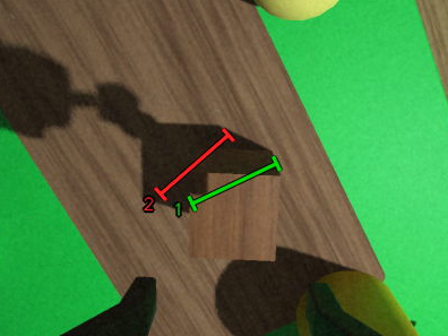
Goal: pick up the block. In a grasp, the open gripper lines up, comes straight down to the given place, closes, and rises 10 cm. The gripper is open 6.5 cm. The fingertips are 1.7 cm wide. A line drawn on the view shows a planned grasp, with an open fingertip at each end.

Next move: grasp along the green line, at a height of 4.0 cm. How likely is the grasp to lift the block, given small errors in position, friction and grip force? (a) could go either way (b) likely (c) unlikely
c
